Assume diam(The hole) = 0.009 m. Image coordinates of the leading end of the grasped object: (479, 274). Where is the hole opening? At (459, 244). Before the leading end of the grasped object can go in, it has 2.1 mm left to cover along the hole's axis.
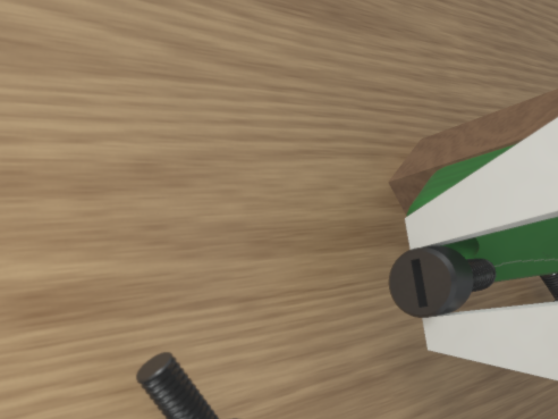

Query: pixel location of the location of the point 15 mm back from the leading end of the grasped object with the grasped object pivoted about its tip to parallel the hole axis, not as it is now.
(458, 313)
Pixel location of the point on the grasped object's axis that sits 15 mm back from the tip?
(449, 278)
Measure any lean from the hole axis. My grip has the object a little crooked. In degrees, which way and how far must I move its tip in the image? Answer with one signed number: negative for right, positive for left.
21°
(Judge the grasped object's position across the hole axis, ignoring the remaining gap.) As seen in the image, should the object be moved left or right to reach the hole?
Left
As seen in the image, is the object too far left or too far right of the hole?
Too far right
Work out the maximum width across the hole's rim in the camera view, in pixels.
40
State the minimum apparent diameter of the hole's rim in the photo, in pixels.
29
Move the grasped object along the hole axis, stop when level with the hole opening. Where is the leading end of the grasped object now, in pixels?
(482, 268)
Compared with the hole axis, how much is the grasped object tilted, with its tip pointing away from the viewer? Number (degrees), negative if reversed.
26
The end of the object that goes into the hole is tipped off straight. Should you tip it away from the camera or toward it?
toward
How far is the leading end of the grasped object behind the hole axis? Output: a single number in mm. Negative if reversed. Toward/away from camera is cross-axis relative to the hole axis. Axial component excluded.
4
